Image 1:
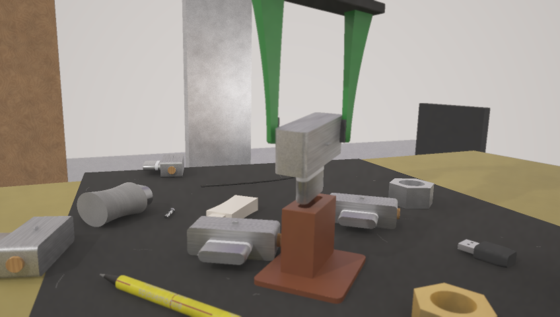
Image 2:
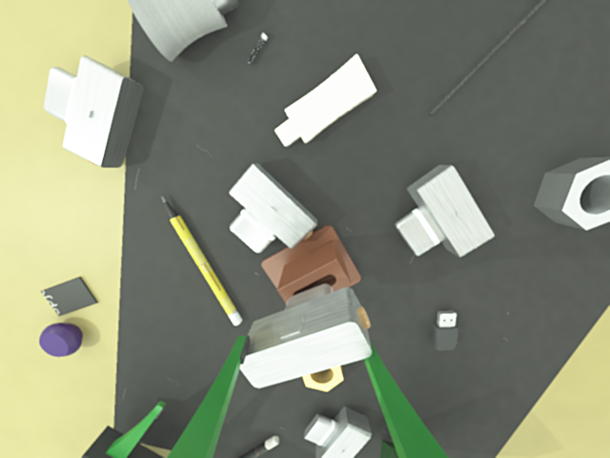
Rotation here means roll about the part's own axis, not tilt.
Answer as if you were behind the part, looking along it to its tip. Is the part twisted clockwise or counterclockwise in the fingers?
counterclockwise
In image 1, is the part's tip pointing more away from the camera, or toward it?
away
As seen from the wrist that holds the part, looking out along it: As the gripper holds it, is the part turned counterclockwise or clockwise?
counterclockwise
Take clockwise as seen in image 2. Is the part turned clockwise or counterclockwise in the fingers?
counterclockwise
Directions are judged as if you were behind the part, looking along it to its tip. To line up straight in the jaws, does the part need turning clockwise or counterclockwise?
clockwise
